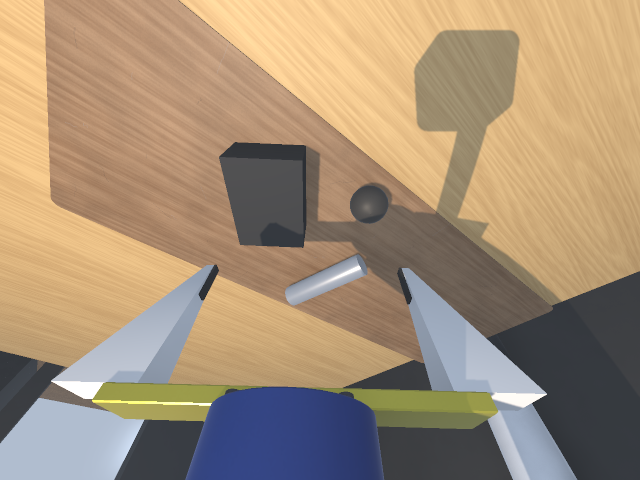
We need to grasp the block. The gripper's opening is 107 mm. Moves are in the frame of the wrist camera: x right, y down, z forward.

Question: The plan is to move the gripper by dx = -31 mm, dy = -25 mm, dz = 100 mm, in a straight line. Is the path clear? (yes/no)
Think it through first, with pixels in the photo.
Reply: Path of the gripper's tip: (307, 268) to (282, 231)
Height above the table: 109 mm to 16 mm
Nothing is in the way.
Answer: yes

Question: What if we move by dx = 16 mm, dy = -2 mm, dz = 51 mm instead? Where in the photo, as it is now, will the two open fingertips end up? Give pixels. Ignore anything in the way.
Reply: (265, 256) and (396, 258)

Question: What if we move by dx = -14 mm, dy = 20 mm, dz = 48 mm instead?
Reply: (226, 285) and (359, 287)

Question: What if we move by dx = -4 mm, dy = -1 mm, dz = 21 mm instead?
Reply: (226, 262) and (382, 264)

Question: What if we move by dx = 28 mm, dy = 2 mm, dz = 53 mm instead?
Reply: (280, 262) and (410, 264)
